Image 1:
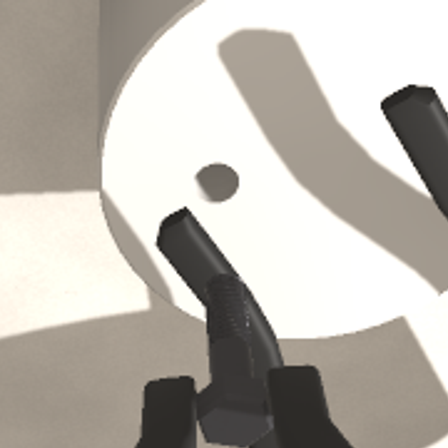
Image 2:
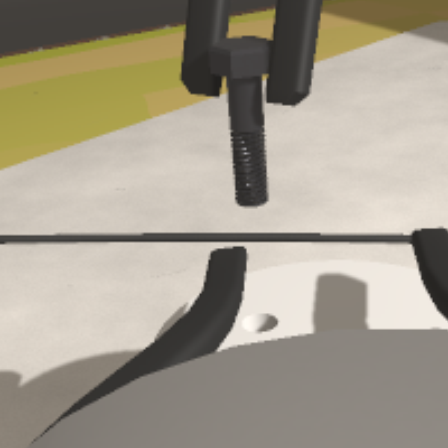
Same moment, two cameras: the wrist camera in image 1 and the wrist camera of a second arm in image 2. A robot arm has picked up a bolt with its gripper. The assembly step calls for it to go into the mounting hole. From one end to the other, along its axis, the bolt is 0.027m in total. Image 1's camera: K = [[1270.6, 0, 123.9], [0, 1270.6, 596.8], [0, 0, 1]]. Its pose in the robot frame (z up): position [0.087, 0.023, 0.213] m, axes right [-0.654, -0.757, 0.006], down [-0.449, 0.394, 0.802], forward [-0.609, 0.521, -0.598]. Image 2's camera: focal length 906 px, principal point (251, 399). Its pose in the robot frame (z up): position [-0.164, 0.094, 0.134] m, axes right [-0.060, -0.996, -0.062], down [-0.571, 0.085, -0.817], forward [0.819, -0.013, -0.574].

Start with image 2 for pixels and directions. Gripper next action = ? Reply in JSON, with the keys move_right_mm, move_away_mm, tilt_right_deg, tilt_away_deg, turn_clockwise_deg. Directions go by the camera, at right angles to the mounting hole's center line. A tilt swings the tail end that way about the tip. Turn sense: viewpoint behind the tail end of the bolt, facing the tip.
{"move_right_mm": -0.1, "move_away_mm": -0.1, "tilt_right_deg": 0, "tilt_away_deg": 0, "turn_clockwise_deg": 0}

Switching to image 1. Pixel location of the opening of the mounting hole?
(216, 183)

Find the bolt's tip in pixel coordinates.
(224, 288)

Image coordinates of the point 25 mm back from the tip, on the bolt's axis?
(234, 414)

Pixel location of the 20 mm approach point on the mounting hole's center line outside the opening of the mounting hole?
(222, 267)

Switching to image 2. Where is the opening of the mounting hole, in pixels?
(259, 322)

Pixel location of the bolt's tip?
(252, 201)

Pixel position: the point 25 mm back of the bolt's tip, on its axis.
(242, 54)

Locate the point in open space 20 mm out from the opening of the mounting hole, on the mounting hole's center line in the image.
(253, 226)

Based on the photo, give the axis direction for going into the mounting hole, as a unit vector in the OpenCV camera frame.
[0.06, 0.82, 0.57]

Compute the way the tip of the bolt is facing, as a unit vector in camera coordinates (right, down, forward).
[0.06, 0.82, 0.57]

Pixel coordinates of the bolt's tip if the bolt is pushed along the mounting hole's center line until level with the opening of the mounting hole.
(260, 322)

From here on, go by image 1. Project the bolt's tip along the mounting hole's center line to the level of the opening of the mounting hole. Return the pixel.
(216, 182)
